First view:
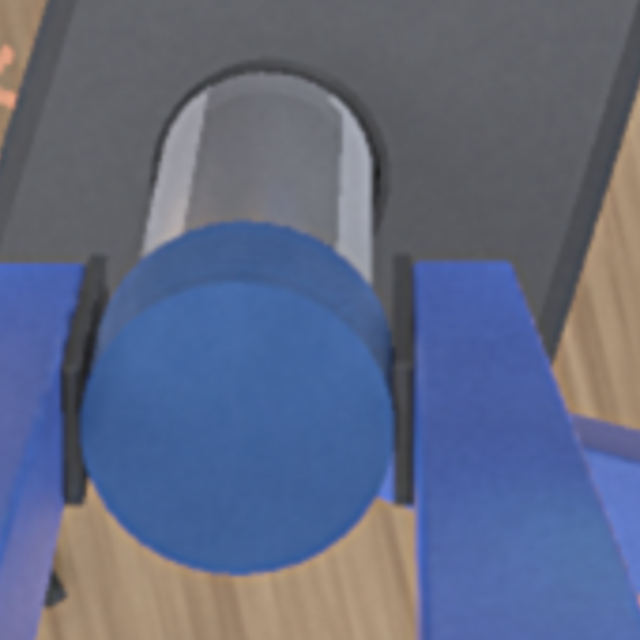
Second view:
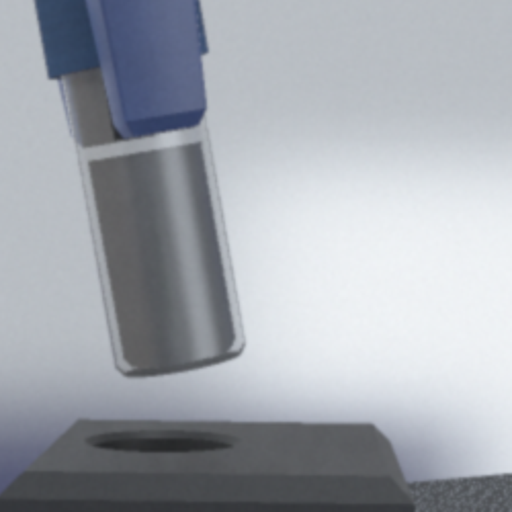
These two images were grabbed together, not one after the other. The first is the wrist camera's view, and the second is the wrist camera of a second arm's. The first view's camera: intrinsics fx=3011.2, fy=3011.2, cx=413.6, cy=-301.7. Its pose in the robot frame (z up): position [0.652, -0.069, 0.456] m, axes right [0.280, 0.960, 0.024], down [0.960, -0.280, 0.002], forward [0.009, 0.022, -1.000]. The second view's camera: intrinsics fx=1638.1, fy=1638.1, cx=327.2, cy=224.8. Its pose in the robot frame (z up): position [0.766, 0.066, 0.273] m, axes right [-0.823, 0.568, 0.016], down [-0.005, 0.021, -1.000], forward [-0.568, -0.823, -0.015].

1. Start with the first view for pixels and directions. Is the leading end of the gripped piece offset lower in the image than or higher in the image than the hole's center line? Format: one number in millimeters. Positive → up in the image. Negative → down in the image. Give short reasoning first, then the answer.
Tip at (266, 167), hole at (270, 178)
Gap along the axis ≈ 7.9 mm
Pushed straight in, it lands at (270, 150)
Its miss has a component of 27.9 px up in the image
Scale that way ≈ 14.48 px/mm
Offset = 27.9 / 14.48 = 1.9 mm
Final answer: +1.9
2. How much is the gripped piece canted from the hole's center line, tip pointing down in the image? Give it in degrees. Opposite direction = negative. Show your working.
Tip at (266, 167)
30 mm back along its center line: (246, 351)
If it were straight, that would be at (250, 250)
The difference has a component of 102.9 px down in the image
At about 17.68 px/mm, that's 102.9 / 17.68 = 5.8 mm
Its rear end leans asin(5.8 / 30) = 11° that way, so its tip points up in the image
Final answer: -11
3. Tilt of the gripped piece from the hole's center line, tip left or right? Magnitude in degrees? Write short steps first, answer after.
Tip at (266, 167)
30 mm back along its center line: (246, 351)
If it were straight, that would be at (250, 250)
The difference has a component of 4.7 px left
At about 17.69 px/mm, that's 4.7 / 17.69 = 0.3 mm
Its rear end leans asin(0.3 / 30) = 1° that way, so its tip points right
Final answer: right, 1°
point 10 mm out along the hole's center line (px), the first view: (266, 202)
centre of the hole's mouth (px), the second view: (163, 440)
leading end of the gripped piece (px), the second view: (182, 364)
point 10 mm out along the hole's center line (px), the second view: (164, 344)
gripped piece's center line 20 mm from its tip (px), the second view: (148, 174)
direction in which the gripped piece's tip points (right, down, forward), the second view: [0.17, 0.98, 0.06]
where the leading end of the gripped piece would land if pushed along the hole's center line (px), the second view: (181, 440)
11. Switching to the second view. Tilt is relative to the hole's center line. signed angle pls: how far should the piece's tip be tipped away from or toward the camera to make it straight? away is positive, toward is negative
-2°
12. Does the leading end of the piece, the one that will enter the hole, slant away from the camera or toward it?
away
